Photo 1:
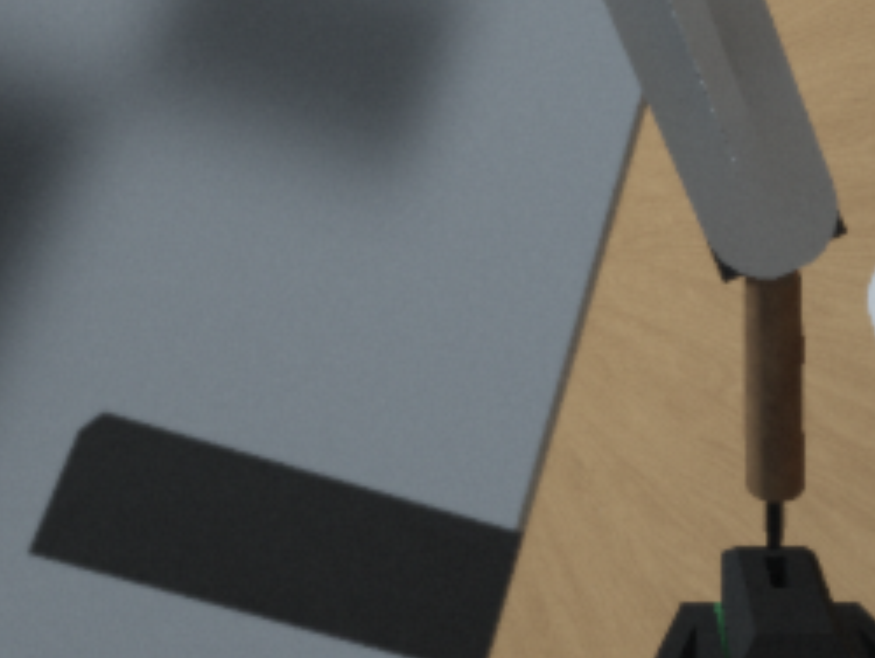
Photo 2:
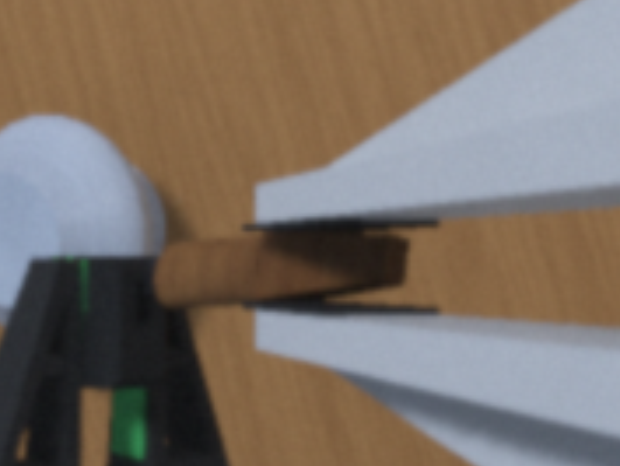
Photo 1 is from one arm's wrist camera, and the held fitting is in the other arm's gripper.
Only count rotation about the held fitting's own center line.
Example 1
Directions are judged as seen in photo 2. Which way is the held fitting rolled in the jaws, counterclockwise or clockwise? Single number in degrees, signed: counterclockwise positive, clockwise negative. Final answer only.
-13
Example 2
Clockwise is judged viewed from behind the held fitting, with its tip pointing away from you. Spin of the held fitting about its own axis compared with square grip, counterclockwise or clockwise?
Clockwise
